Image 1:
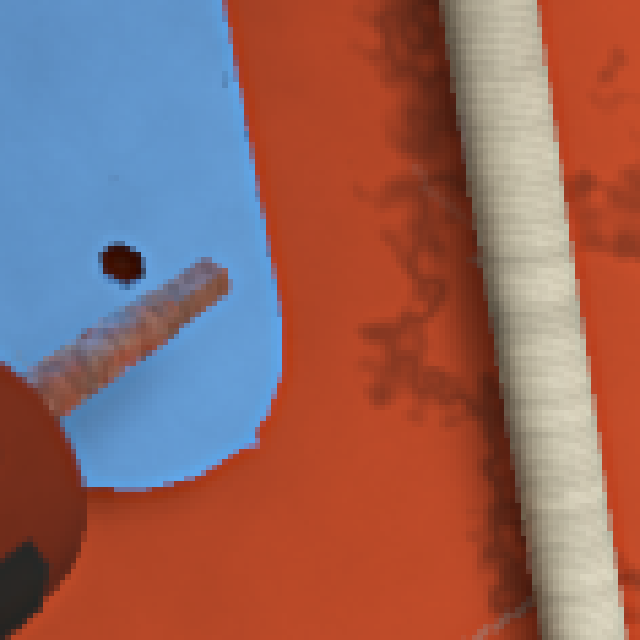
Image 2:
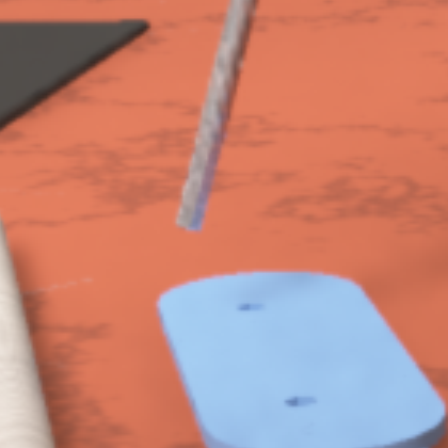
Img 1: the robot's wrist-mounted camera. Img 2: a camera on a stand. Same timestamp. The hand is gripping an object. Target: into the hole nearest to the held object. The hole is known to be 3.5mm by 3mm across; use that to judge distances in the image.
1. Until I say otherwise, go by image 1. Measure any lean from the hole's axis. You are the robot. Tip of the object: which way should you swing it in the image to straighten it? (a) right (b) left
b
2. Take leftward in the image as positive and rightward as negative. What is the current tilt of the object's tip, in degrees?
-17°
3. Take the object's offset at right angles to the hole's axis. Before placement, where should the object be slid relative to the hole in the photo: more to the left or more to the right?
It should be slid more to the left.
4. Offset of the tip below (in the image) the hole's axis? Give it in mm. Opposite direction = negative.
-0.7
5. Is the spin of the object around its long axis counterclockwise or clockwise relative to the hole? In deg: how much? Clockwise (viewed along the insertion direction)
Hard to tell from this view: probably between 4° clockwise and 25° counterclockwise. I'd look again from closer, or from another side.
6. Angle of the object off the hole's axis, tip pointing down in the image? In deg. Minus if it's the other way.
-1
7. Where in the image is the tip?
(210, 279)
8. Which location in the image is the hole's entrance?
(121, 265)
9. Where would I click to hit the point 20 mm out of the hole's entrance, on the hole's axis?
(97, 328)
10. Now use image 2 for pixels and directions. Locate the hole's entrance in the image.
(250, 307)
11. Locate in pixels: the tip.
(187, 228)
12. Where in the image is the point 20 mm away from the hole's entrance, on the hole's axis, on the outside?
(241, 142)
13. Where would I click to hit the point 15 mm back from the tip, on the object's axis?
(218, 104)
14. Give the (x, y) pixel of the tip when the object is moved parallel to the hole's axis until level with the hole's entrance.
(193, 313)
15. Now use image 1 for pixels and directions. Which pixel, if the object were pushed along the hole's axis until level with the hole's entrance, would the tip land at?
(217, 249)
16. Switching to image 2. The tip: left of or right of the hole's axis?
Left
